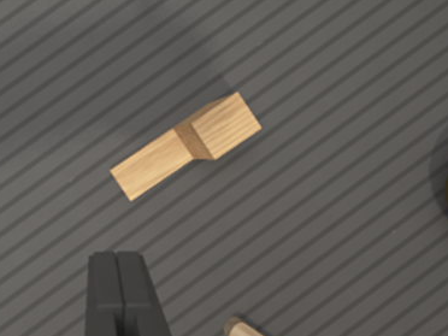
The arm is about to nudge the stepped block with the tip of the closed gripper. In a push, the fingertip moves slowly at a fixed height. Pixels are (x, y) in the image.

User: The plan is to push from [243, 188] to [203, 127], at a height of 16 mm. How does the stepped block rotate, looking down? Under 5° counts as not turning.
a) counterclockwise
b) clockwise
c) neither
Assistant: a
